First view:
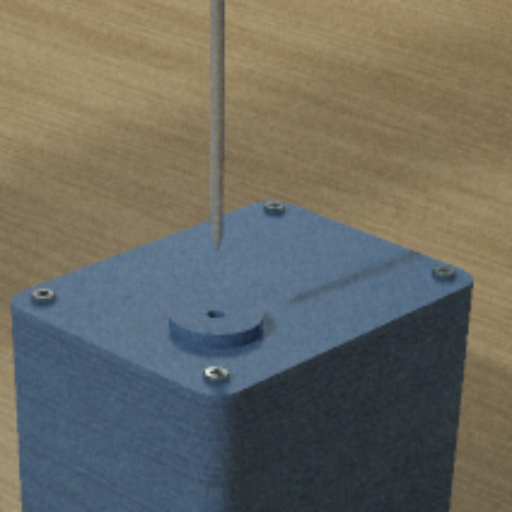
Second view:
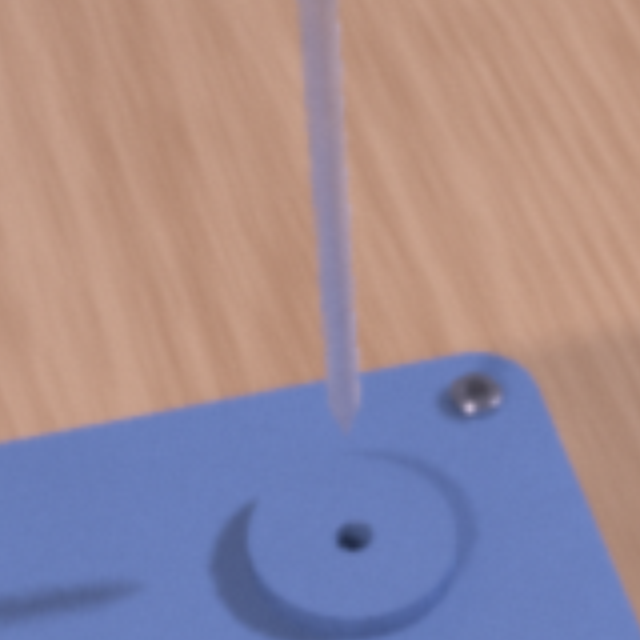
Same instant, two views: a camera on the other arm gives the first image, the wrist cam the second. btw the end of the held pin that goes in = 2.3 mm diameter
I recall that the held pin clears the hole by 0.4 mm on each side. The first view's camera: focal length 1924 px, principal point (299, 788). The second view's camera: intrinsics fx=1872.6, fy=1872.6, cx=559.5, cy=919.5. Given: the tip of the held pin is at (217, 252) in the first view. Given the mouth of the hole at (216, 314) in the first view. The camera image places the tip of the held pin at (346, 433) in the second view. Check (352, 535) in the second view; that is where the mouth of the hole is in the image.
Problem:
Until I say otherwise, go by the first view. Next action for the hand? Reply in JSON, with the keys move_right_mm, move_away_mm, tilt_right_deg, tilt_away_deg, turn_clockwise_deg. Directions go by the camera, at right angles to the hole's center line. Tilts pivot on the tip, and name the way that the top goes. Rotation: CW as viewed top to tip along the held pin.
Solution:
{"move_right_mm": 0.0, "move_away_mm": 0.0, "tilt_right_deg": 1, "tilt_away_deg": -2, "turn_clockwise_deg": 0}
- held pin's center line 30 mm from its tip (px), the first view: (217, 69)
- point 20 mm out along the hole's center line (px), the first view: (218, 200)
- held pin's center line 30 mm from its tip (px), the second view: (322, 81)
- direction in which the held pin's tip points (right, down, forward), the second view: [-0.06, 0.45, 0.89]
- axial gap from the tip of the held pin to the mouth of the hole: 11.1 mm
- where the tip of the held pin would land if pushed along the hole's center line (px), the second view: (352, 535)
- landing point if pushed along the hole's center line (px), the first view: (216, 314)
